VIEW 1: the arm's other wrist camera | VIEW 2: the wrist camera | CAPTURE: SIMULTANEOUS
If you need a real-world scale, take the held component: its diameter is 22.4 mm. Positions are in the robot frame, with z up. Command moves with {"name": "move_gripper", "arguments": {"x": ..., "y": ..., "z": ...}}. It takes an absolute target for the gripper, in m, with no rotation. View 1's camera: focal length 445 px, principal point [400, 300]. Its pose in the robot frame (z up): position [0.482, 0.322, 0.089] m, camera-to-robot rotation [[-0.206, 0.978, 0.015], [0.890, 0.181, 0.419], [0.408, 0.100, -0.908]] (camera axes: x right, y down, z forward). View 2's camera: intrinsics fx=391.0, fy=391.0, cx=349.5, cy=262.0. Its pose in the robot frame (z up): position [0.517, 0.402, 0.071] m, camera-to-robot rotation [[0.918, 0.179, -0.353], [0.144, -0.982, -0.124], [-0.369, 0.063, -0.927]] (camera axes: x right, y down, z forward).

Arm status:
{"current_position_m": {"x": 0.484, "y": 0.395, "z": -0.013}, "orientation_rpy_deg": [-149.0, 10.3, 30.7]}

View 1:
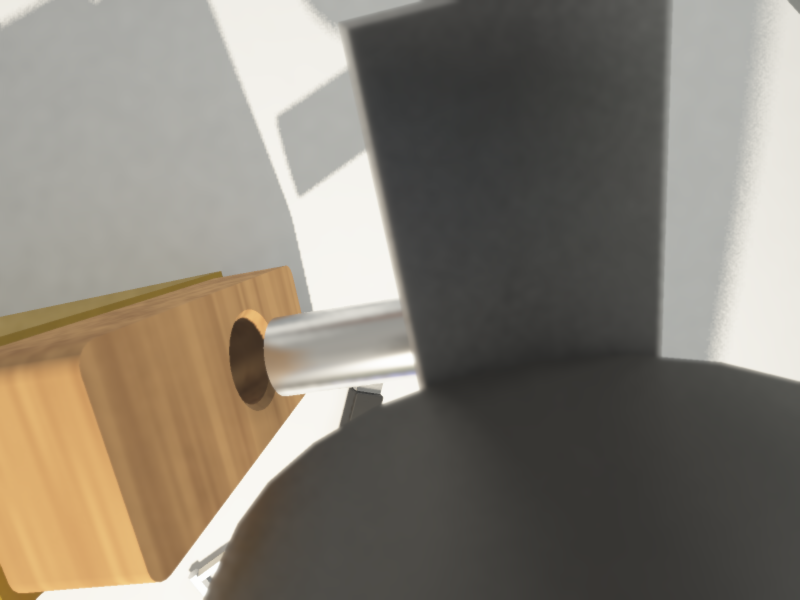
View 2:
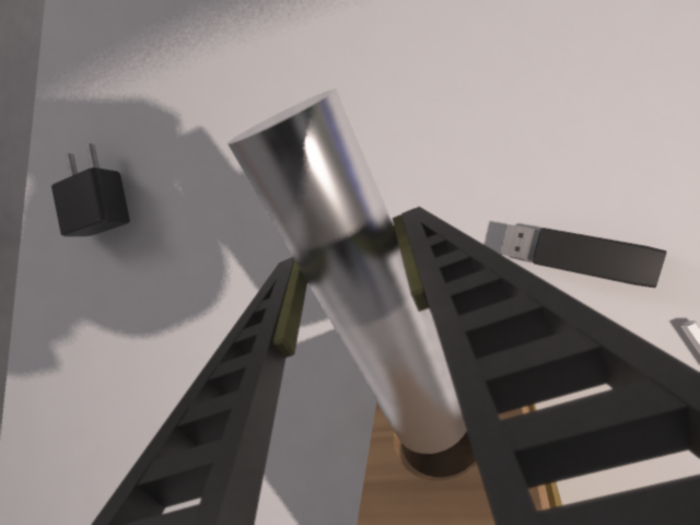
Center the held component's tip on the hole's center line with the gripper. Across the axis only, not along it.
{"name": "move_gripper", "arguments": {"x": 0.484, "y": 0.395, "z": -0.014}}
